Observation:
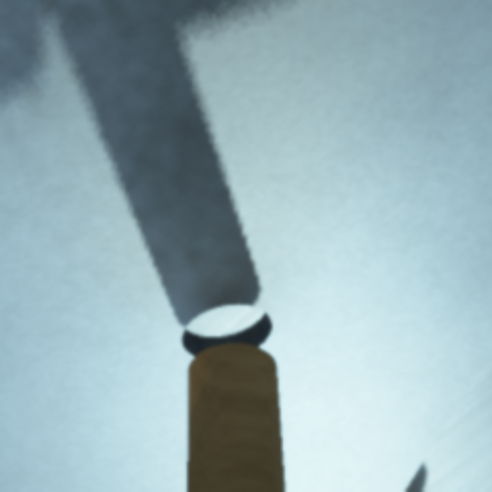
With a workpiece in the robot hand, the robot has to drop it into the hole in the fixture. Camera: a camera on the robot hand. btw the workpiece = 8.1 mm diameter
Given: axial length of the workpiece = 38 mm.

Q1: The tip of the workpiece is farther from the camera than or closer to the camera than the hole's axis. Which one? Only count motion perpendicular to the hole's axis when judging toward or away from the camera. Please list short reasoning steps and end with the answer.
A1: Tip at (232, 370), hole at (227, 333)
Gap along the axis ≈ 3.0 mm
Pushed straight in, it lands at (227, 338)
Its miss has a component of 4.6 px farther from the camera
Scale that way ≈ 6.3 px/mm
Offset = 4.6 / 6.3 = 0.7 mm
Answer: Farther
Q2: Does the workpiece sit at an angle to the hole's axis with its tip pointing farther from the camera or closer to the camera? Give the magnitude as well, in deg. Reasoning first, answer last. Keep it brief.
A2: If it were straight, the workpiece would be seen about 61° from end-on
It's seen about 60° from end-on
Its tail end leans 61 - 60 = 1° closer to the camera, so its tip points farther from the camera
Answer: Farther, 1°
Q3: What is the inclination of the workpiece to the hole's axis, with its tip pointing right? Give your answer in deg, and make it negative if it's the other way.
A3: +7
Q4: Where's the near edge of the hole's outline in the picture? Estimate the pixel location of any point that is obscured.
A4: (223, 306)
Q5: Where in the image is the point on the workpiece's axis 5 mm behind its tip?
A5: (234, 428)
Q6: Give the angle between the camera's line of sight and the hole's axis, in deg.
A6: 59°
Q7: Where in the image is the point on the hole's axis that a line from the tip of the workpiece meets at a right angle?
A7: (232, 365)
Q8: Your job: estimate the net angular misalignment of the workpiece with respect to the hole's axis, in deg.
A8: 7°
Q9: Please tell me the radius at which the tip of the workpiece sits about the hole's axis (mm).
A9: 0.7 mm
